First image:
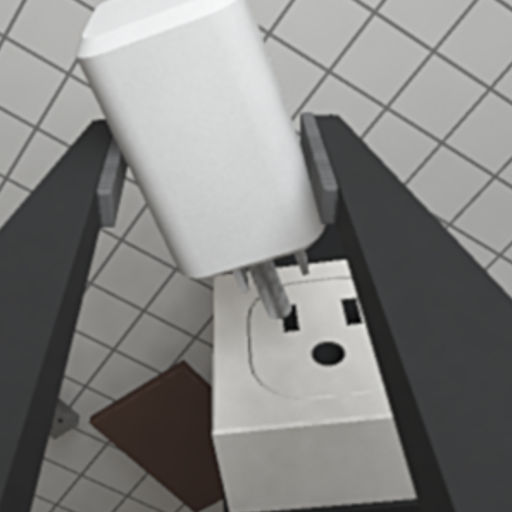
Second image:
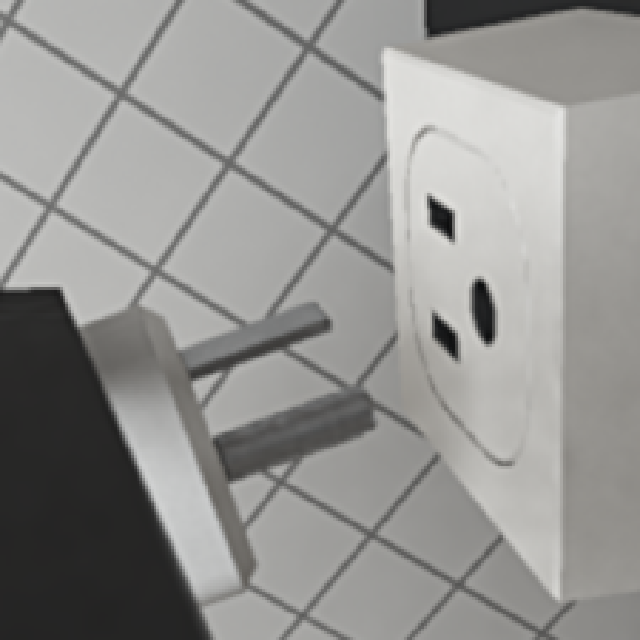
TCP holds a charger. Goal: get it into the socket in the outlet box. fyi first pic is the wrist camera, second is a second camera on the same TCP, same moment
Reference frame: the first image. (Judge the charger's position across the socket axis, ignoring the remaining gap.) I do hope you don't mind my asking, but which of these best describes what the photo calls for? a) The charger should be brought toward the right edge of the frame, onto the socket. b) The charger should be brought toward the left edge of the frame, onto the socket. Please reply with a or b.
a
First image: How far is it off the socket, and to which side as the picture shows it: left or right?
8 mm to the left
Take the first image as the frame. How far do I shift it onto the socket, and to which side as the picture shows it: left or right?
8 mm to the right
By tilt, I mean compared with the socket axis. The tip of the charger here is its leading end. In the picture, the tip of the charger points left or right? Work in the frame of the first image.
right
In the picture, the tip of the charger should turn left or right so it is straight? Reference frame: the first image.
left
